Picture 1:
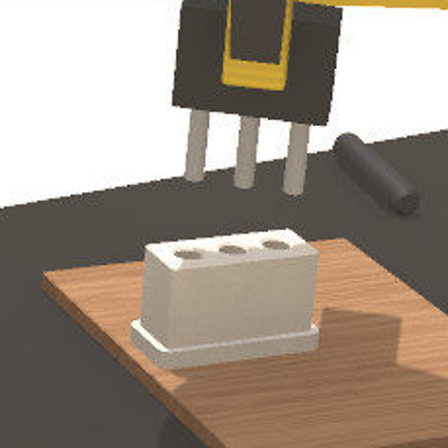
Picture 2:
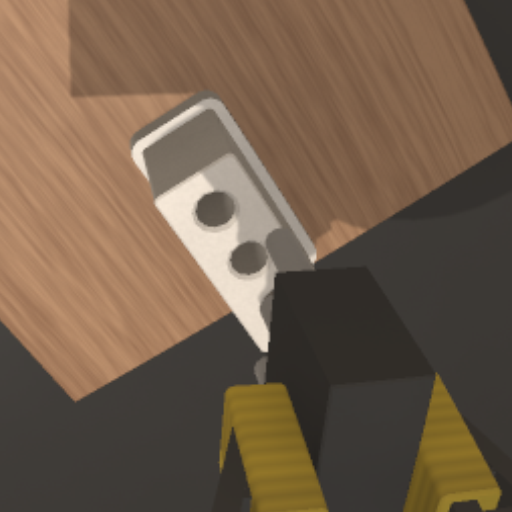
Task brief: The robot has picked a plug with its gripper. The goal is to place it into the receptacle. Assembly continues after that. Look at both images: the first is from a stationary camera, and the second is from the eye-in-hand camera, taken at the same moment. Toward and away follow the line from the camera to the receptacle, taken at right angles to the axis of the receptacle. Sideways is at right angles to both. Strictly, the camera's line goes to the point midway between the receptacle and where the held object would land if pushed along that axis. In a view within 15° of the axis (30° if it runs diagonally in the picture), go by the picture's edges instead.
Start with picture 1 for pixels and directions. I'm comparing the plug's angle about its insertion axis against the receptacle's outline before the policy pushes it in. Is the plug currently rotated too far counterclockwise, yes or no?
No.

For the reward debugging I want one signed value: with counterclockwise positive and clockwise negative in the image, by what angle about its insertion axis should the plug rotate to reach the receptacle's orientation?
33°

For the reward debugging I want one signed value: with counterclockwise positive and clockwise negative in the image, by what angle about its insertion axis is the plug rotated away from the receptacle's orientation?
-33°

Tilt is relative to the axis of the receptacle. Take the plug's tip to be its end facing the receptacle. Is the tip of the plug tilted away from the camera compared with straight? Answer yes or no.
yes

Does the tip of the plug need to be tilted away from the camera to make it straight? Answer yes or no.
no

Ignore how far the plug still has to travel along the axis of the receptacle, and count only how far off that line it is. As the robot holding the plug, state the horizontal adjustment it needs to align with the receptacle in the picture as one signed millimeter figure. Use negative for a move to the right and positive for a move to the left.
+1.1 mm

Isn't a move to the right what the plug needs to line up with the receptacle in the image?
No

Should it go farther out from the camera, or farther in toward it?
Farther out from the camera, 0.6 mm.

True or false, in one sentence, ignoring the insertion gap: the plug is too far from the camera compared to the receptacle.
False, it is not too far from the camera.
